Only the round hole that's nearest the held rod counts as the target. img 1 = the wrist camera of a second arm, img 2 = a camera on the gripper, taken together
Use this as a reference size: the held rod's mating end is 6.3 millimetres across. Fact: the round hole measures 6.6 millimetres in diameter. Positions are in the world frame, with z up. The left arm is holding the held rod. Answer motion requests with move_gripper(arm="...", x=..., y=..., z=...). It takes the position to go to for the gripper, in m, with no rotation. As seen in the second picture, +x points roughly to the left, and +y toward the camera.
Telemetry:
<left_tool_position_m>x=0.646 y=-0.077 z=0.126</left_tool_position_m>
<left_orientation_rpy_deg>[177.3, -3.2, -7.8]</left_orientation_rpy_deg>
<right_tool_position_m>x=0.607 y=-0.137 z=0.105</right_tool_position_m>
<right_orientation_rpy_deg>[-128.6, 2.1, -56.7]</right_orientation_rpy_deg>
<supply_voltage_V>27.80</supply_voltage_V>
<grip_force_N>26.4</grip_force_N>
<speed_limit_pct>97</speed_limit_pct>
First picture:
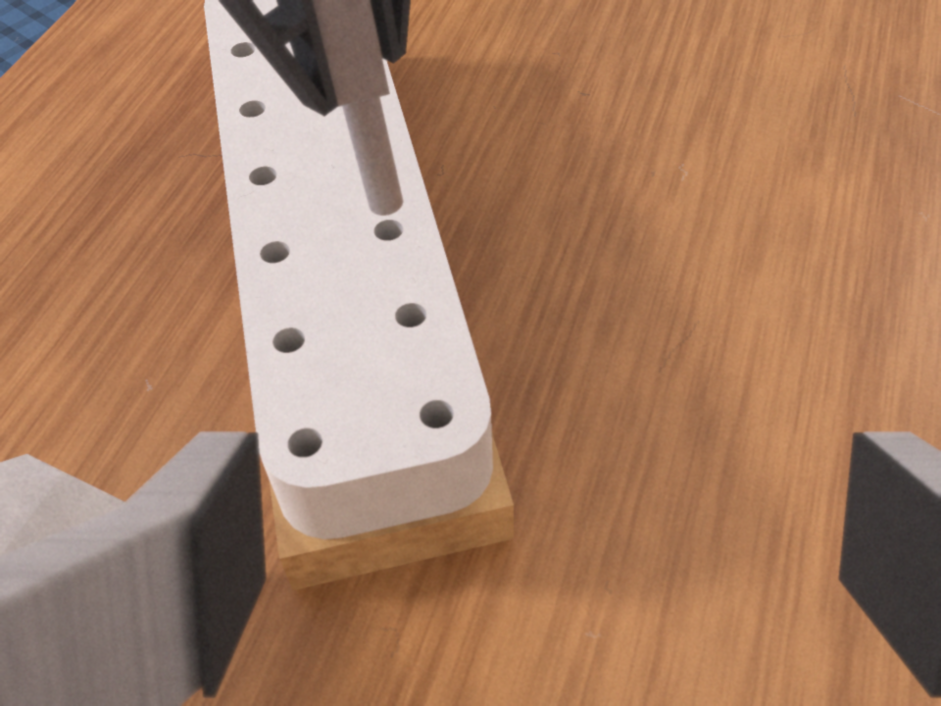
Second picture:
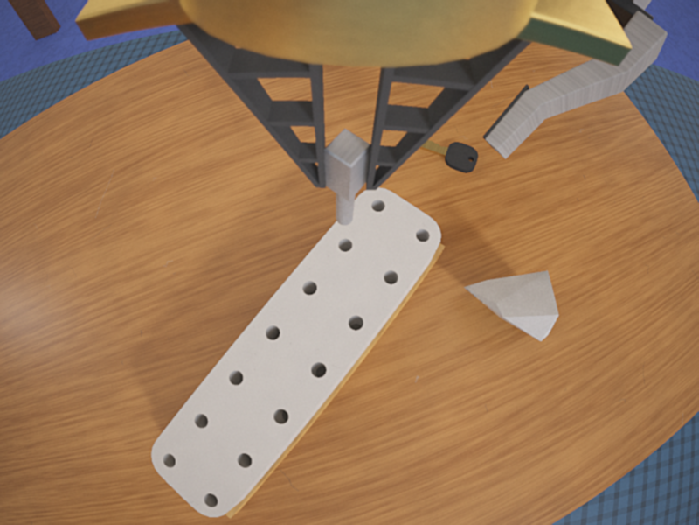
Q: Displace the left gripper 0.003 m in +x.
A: move_gripper(arm="left", x=0.649, y=-0.077, z=0.126)
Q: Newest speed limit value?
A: 97%
